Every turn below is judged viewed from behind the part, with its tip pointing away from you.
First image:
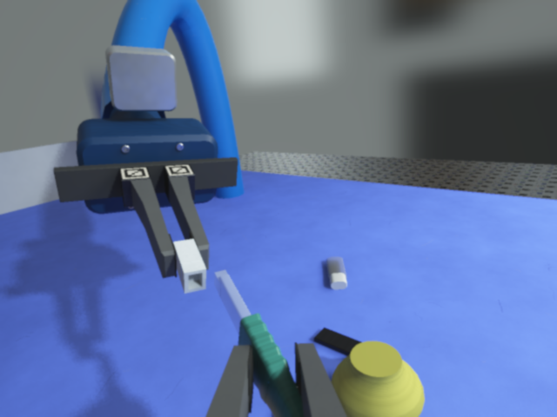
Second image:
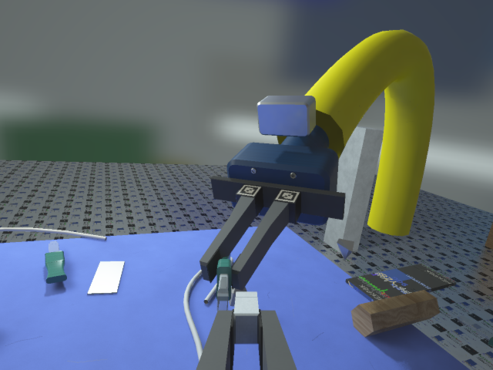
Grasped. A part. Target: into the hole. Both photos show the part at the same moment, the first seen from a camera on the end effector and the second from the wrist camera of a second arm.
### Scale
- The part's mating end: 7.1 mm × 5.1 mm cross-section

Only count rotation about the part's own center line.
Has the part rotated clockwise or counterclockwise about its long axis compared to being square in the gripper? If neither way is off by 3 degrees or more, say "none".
clockwise
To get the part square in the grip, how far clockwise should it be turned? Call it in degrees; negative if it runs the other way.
-8
